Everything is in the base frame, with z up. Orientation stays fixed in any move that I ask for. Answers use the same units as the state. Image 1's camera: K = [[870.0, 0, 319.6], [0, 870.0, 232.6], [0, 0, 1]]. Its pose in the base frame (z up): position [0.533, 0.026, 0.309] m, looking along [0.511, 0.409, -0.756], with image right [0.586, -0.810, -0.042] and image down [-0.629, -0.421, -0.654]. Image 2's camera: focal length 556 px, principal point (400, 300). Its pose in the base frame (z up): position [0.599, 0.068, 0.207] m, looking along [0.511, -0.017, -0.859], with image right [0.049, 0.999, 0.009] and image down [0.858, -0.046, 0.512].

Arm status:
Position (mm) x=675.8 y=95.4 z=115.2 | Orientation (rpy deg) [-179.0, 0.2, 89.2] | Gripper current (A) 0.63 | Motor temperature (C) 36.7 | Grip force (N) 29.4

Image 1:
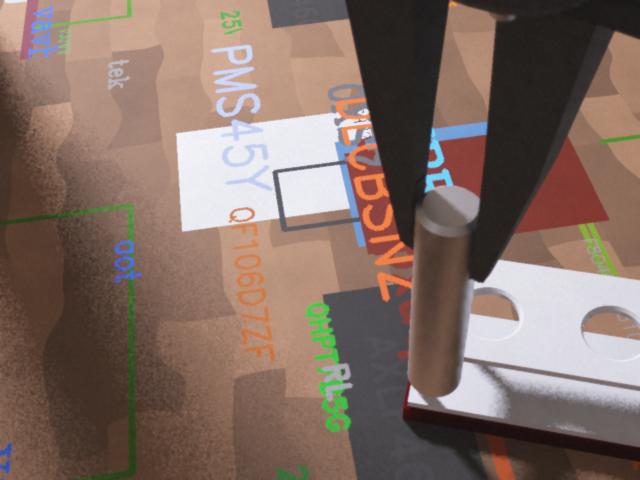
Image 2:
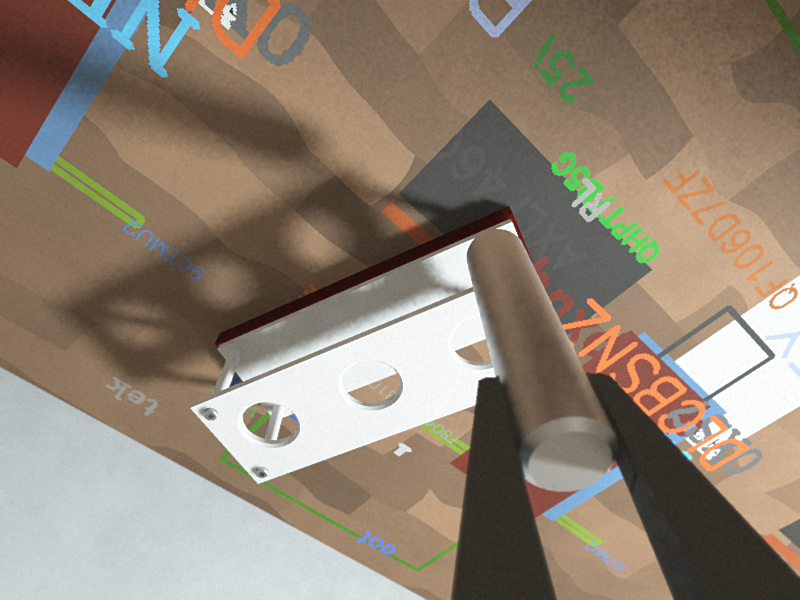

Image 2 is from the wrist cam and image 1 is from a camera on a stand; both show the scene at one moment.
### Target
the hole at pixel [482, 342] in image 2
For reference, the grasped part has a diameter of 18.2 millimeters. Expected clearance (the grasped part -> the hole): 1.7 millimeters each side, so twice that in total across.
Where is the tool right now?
x=675.8 y=95.4 z=115.2
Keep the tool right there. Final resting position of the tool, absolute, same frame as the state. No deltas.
x=675.8 y=95.4 z=115.2
